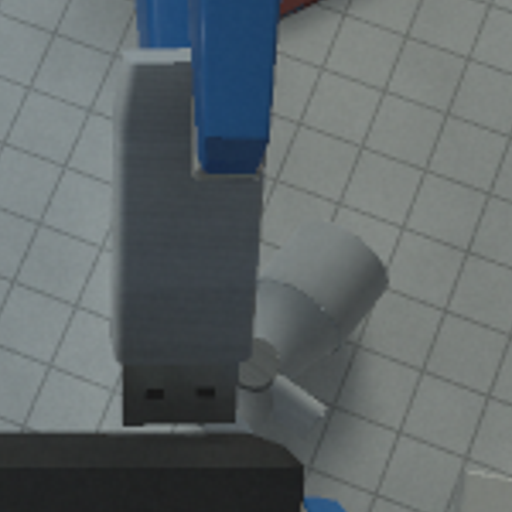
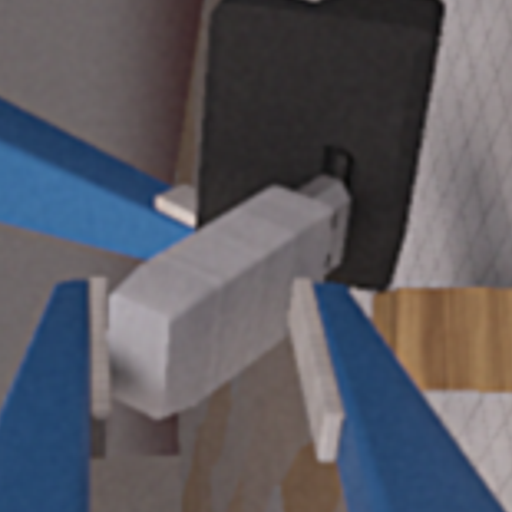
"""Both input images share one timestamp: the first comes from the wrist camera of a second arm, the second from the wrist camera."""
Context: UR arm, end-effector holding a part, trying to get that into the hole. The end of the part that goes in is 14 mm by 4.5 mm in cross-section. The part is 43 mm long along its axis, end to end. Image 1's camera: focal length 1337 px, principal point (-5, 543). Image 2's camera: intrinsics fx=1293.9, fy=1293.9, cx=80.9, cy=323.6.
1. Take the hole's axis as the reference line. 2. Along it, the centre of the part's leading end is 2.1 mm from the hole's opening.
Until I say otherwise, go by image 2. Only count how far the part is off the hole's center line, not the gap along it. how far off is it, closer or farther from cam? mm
farther, 3.4 mm
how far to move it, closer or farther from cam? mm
closer, 3.4 mm
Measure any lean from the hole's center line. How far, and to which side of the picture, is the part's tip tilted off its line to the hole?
21° to the right
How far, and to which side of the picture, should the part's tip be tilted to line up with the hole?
21° to the left
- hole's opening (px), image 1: (148, 435)
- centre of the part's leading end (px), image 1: (176, 418)
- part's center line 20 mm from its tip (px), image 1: (183, 262)
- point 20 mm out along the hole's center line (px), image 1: (151, 272)
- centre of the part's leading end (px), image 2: (331, 225)
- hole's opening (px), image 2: (335, 195)
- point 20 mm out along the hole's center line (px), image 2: (307, 267)
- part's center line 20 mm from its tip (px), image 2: (249, 280)
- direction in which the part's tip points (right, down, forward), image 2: [0.65, -0.40, 0.65]
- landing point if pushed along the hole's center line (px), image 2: (334, 218)
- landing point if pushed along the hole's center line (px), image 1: (176, 435)
